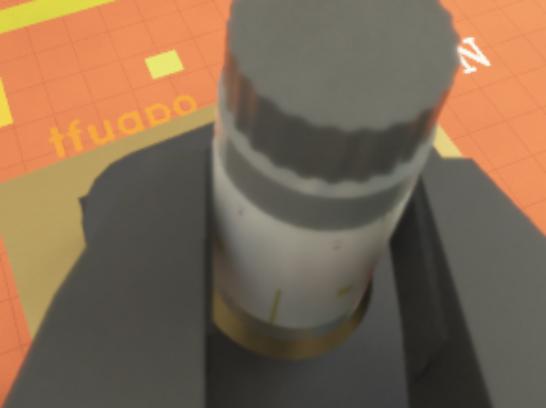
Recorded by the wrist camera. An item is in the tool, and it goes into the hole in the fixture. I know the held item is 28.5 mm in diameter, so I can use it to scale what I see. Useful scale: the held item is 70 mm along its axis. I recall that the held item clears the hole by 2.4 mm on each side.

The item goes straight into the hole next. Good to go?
Yes. It's lined up and straight, so push it straight in.

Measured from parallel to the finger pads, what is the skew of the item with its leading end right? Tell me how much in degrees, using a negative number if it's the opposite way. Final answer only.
0
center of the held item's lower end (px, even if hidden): (285, 263)
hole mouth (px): (282, 265)
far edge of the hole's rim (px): (300, 188)
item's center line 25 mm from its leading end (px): (300, 202)
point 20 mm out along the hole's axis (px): (293, 218)
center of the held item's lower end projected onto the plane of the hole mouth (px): (284, 268)
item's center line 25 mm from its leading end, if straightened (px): (300, 201)
